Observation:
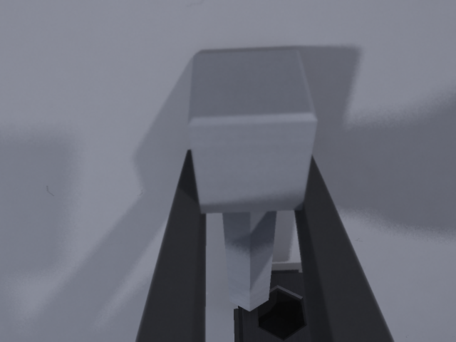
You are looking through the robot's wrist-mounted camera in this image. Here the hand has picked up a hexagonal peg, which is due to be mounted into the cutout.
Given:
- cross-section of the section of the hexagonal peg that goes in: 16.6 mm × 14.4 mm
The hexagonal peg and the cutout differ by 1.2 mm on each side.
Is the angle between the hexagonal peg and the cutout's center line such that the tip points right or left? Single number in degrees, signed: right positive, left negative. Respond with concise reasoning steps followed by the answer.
Tip at (248, 290)
50 mm back along its center line: (248, 211)
If it were straight, that would be at (246, 212)
The difference has a component of 2.3 px right
At about 3.56 px/mm, that's 2.3 / 3.56 = 0.6 mm
Its back end leans asin(0.6 / 50) = 1° that way, so its tip points left
=> -1

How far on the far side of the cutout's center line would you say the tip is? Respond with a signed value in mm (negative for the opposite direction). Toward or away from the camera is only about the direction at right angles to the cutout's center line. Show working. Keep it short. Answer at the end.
Tip at (248, 290), cutout at (280, 311)
Gap along the axis ≈ 3.6 mm
Pushed straight in, it lands at (248, 294)
Its miss has a component of 14.9 px farther from the camera
Scale that way ≈ 2.57 px/mm
Offset = 14.9 / 2.57 = 5.8 mm
=> 5.8

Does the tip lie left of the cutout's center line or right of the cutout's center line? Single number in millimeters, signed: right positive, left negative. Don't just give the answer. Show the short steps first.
Tip at (248, 290), cutout at (280, 311)
Gap along the axis ≈ 3.6 mm
Pushed straight in, it lands at (248, 294)
Its miss has a component of 32.5 px left
Scale that way ≈ 2.67 px/mm
Offset = 32.5 / 2.67 = 12.2 mm
=> -12.2

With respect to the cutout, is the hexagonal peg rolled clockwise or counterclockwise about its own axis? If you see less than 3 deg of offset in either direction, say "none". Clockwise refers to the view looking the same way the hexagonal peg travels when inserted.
none
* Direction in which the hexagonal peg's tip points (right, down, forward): [0.04, 0.67, 0.74]
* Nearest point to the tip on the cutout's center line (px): (280, 307)
